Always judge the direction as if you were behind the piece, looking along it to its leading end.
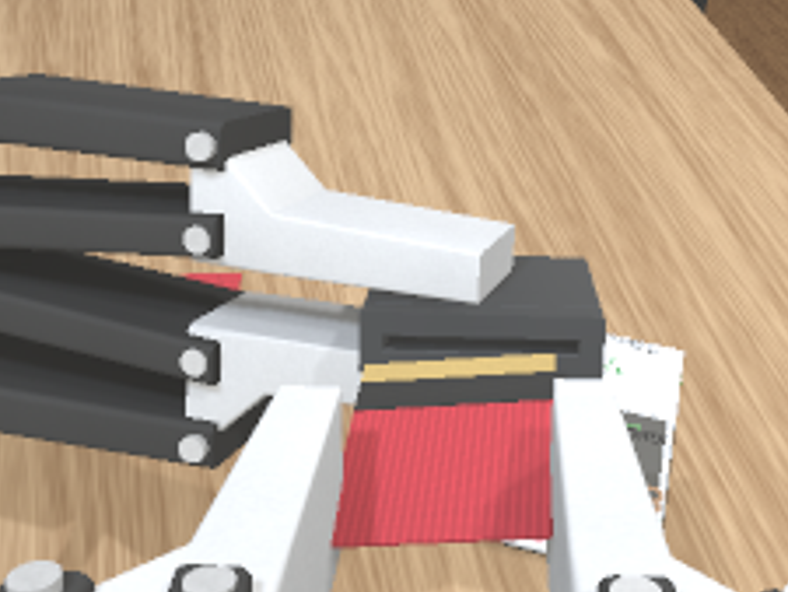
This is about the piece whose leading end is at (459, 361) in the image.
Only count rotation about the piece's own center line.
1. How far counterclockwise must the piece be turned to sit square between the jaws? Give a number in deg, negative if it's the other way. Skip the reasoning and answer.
-8
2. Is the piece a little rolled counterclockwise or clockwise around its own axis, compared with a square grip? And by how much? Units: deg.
8 degrees counterclockwise
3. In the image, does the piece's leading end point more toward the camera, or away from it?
Away
